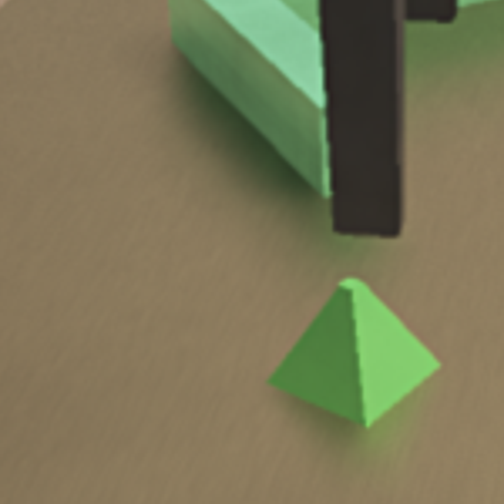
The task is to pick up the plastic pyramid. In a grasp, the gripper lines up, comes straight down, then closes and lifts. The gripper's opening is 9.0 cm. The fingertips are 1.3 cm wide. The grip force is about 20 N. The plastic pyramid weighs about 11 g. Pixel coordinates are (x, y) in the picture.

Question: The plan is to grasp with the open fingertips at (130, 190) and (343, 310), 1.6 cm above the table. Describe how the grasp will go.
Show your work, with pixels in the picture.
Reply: Way in: a finger hits the plastic pyramid at (349, 277).
Answer: A finger hits the plastic pyramid on the way in.
